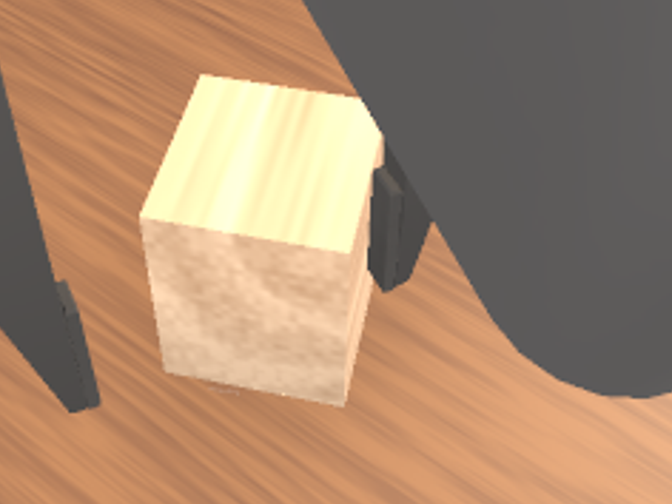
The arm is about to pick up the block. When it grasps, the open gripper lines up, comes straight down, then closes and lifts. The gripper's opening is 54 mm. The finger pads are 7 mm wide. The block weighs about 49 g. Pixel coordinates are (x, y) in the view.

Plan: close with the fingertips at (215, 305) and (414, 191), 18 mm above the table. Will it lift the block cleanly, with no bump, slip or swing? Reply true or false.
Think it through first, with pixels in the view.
Way in: a finger hits the block at (211, 210).
Answer: false
